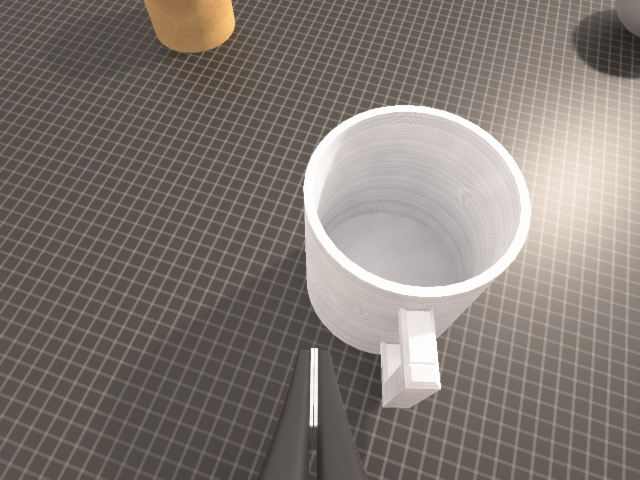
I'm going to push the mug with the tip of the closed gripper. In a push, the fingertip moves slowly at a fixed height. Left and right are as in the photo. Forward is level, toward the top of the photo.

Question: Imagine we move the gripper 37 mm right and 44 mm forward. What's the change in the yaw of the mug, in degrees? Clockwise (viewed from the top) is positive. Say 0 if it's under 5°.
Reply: -12

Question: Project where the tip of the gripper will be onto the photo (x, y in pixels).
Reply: (413, 242)

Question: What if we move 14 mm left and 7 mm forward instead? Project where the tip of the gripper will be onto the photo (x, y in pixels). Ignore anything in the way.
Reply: (272, 338)

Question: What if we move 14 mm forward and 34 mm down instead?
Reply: (314, 343)

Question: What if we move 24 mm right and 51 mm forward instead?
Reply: (377, 225)

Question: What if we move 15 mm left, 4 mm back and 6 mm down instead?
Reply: (270, 374)
